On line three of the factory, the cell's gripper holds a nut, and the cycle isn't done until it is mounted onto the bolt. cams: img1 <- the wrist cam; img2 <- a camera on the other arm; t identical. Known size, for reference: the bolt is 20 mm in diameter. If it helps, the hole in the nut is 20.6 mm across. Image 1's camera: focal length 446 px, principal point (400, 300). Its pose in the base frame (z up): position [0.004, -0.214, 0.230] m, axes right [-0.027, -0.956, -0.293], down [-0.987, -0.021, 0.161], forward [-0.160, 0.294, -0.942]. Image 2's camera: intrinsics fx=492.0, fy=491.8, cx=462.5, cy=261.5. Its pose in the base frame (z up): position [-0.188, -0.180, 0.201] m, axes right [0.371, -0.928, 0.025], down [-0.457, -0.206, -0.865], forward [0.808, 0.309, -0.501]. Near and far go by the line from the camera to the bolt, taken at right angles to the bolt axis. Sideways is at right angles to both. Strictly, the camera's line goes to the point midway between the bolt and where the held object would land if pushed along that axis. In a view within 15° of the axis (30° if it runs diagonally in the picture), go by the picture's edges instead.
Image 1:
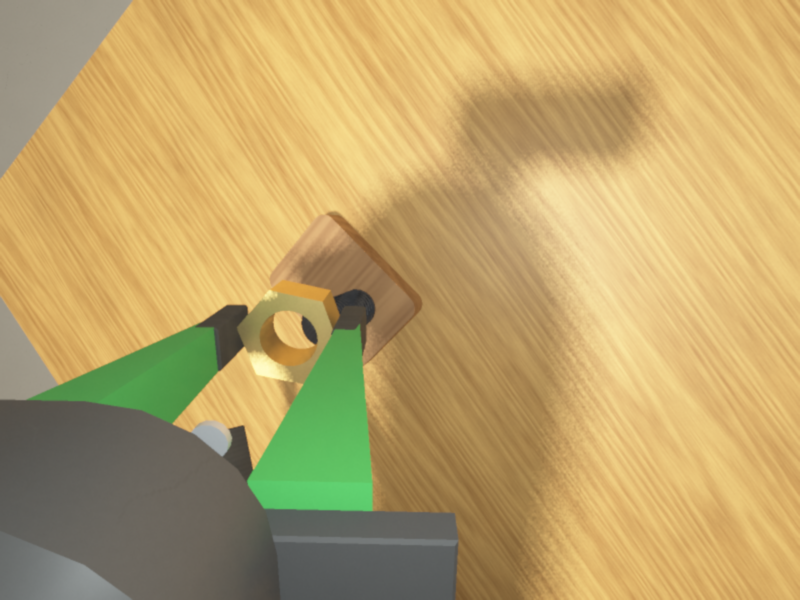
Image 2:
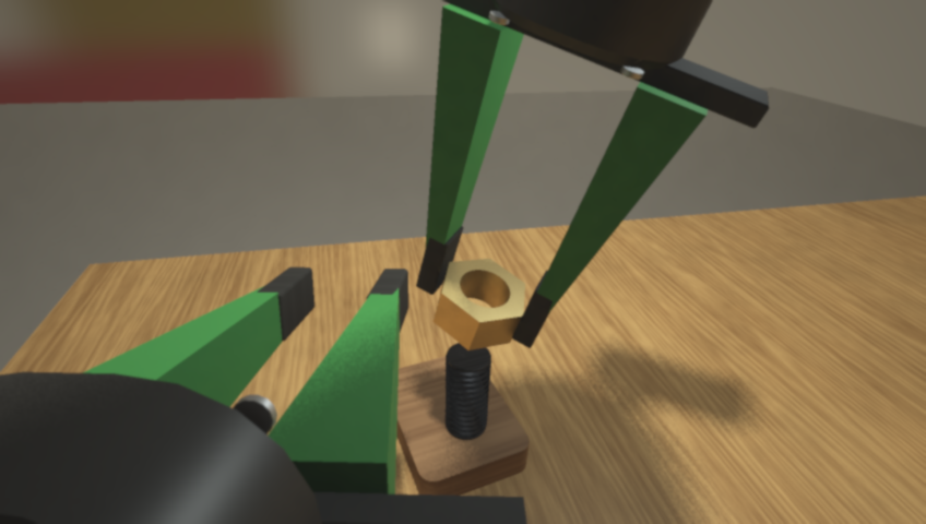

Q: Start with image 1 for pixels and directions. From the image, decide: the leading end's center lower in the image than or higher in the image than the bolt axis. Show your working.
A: Leading end at (300, 323), bolt at (320, 325)
Gap along the axis ≈ 17.1 mm
Pushed straight on, it lands at (320, 315)
Its miss has a component of 9.1 px toward the top of the picture
Scale that way ≈ 2.35 px/mm
Offset = 9.1 / 2.35 = 3.9 mm
Answer: higher

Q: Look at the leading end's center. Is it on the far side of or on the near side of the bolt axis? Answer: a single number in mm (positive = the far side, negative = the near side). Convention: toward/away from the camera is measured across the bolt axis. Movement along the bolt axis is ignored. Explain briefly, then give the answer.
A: Image 1: leading end at (300, 323), bolt at (320, 325)
Image 2: leading end at (474, 316), bolt at (468, 354)
Let g be the gap along the axis, d the offset away from image 1's camera, and s the offset downward in image 1
s ≈ -3.9 mm
In image 1 it looks 6.8 mm out along the axis: 0.5 g + 0.87 d + 0.02 s = 6.8
In image 2 it looks 15.6 mm out along the axis: 0.76 g - 0.04 d - 0.65 s = 15.6
Solving: g = 17.1 mm, d = -1.9 mm
Answer: -1.9

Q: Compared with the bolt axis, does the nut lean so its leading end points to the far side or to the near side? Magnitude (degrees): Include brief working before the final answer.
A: Leading end at (300, 323)
10 mm back along its center line: (293, 332)
If it were straight, that would be at (286, 329)
The difference has a component of 4.9 px to the near side
At about 2.34 px/mm, that's 4.9 / 2.34 = 2.1 mm
Its tail end leans asin(2.1 / 10) = 12° that way, so its leading end points to the far side
Answer: 12° to the far side

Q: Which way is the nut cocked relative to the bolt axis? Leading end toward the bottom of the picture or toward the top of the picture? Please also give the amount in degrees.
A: 12° up
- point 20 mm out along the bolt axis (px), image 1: (296, 336)
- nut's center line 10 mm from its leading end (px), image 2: (480, 300)
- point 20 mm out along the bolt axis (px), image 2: (470, 316)
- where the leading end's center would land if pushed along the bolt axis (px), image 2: (472, 348)
